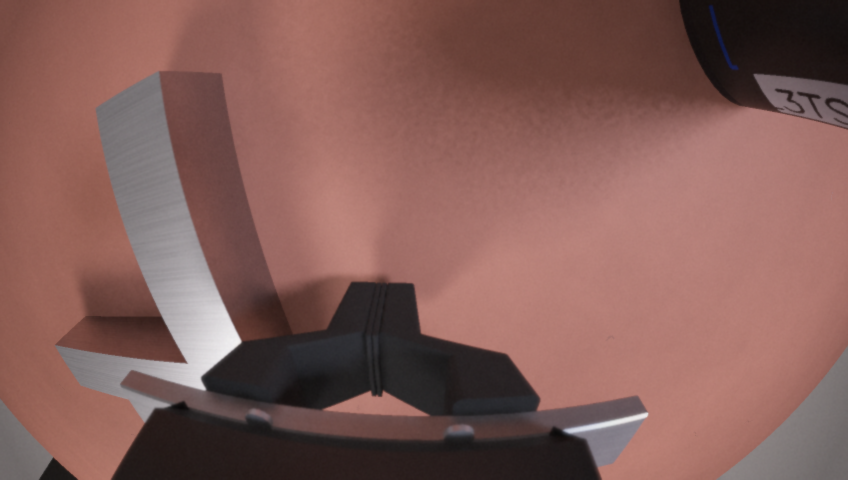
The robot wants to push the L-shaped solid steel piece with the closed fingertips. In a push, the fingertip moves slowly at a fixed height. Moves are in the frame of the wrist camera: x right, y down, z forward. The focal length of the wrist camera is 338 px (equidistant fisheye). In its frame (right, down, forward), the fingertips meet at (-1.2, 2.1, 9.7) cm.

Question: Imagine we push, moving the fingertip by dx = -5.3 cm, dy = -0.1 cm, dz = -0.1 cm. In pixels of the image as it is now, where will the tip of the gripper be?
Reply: (225, 302)

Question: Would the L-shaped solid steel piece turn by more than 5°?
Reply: No
